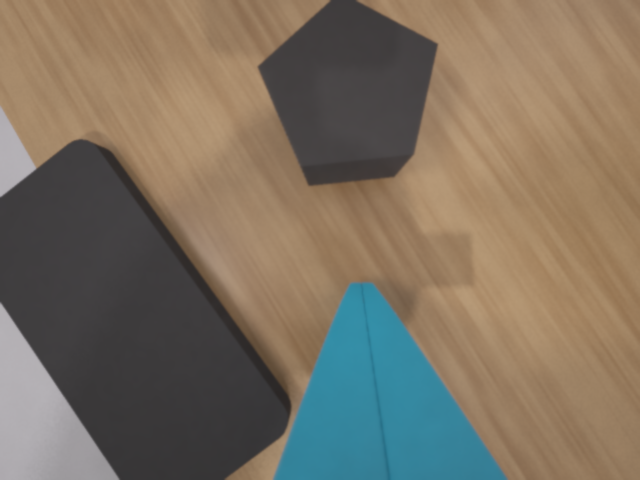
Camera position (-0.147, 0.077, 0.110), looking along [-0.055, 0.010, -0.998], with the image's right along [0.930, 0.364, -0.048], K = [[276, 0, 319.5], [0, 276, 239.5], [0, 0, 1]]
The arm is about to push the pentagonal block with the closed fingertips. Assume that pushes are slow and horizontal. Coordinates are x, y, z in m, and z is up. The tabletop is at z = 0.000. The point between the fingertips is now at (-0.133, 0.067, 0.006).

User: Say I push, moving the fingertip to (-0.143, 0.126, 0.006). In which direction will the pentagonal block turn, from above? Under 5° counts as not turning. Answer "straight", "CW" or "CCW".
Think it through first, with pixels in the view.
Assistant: The push goes from (360, 287) to (390, 131).
In the view, it goes mostly up.
The center of mass is at (347, 106). Projected to the push's height, it's at (346, 116).
The push's line passes right of the center of mass.
Pushing up, right of the center of mass, turns it counterclockwise.
Answer: CCW

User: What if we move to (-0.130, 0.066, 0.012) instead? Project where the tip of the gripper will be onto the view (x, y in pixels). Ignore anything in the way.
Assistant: (367, 296)

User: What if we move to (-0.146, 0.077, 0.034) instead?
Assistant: (337, 249)

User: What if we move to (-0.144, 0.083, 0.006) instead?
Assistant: (346, 238)
